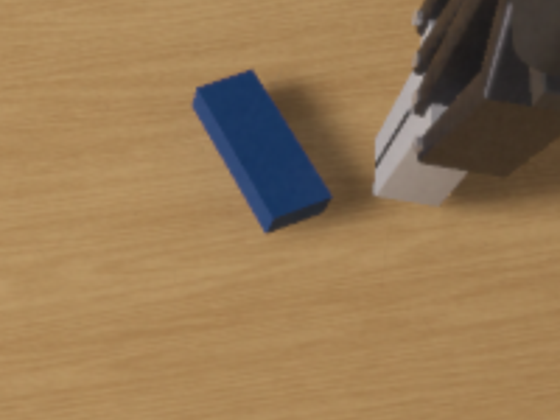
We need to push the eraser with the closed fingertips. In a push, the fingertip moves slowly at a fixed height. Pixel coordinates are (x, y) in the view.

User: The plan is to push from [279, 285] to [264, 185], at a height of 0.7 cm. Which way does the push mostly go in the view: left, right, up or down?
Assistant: up

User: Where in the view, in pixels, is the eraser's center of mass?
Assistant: [258, 149]

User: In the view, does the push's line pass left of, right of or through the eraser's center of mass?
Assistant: Through it

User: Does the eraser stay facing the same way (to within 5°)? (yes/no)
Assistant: yes
